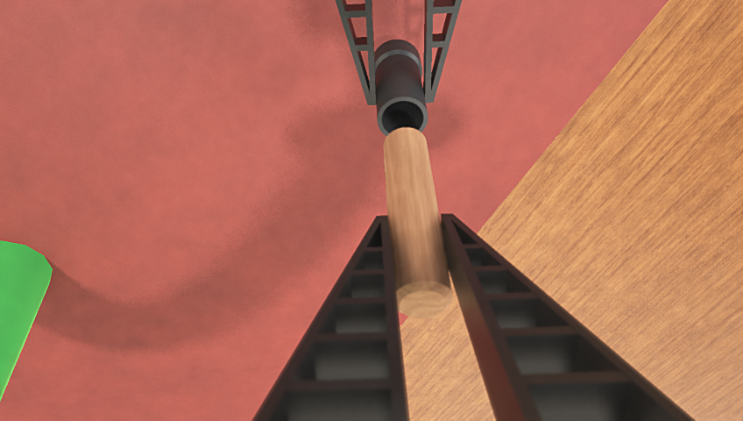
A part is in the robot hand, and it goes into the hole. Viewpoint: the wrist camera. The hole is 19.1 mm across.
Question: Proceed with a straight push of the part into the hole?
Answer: Yes. It's lined up and straight, so slide it straight in.
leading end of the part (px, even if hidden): [404, 142]
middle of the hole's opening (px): [402, 119]
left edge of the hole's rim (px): [381, 122]
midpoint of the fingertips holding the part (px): [414, 229]
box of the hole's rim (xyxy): [381, 100, 423, 136]
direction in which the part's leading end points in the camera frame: [-0.02, -0.69, 0.72]
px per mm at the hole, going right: 2.2
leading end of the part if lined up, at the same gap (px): [405, 142]
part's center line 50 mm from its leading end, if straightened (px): [414, 227]
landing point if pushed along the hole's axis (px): [402, 119]
